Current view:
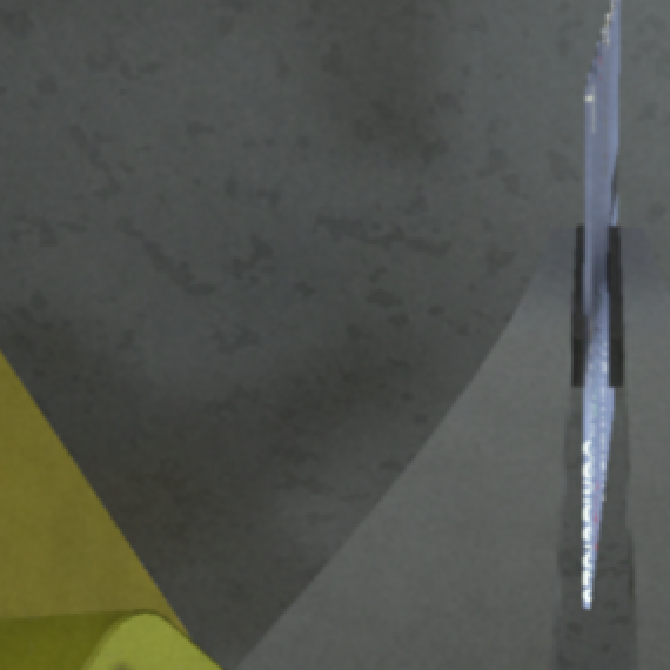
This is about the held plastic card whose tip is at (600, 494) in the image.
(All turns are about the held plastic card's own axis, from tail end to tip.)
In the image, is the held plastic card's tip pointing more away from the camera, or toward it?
away

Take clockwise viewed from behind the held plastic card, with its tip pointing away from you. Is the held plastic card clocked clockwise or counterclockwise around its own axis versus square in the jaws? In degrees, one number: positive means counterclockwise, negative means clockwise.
-5

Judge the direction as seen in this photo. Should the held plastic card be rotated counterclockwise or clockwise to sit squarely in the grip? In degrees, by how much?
counterclockwise, 5°
